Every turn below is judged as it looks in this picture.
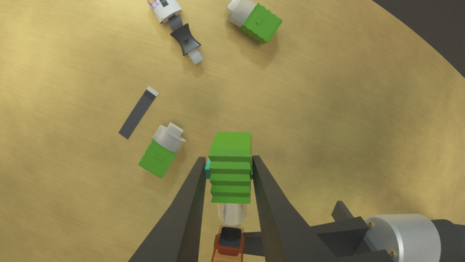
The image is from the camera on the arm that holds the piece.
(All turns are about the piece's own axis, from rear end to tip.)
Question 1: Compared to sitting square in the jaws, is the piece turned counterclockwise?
No
